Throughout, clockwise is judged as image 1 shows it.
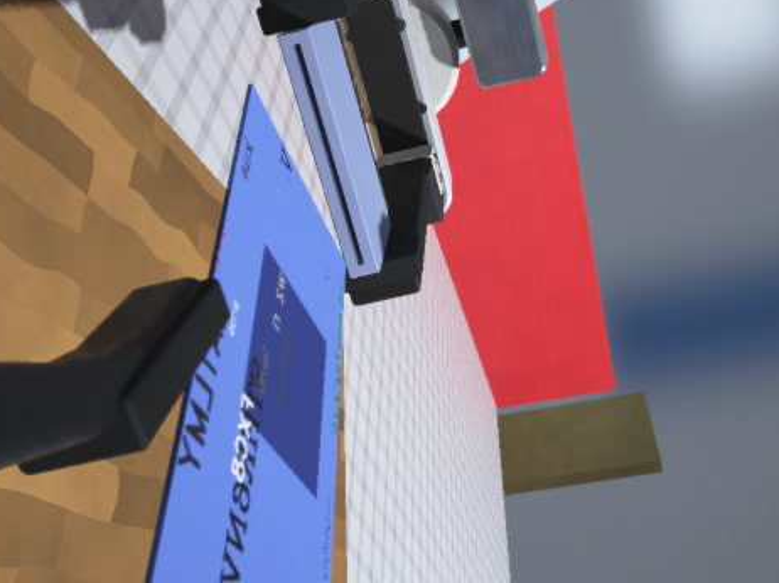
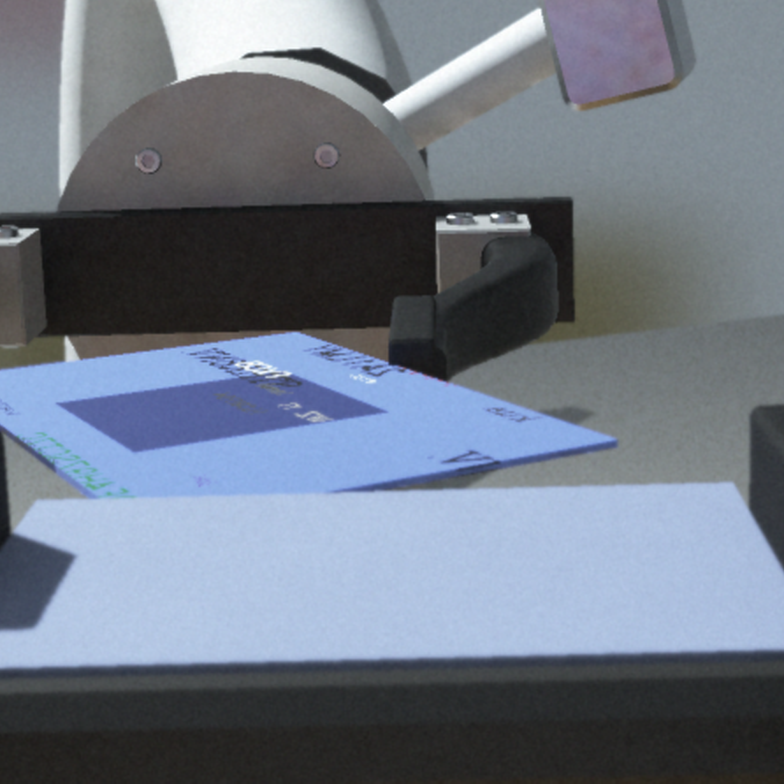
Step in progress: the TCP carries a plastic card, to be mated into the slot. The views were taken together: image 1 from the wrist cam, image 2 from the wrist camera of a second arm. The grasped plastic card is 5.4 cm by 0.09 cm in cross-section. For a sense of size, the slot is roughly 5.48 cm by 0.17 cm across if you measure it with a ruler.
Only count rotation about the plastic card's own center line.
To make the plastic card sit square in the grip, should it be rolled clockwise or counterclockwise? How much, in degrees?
0.8° counterclockwise
